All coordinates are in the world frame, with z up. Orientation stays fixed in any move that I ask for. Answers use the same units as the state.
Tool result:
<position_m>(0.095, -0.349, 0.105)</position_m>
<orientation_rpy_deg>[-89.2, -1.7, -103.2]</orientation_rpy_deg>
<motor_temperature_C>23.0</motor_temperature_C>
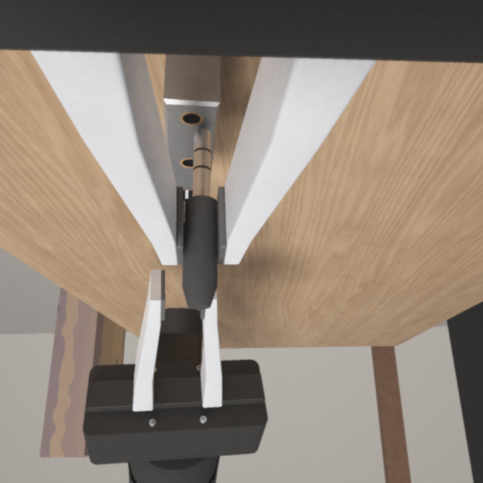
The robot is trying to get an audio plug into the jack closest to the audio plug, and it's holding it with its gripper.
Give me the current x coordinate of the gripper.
0.095

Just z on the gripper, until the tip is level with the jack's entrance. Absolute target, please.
(0.095, -0.349, 0.103)
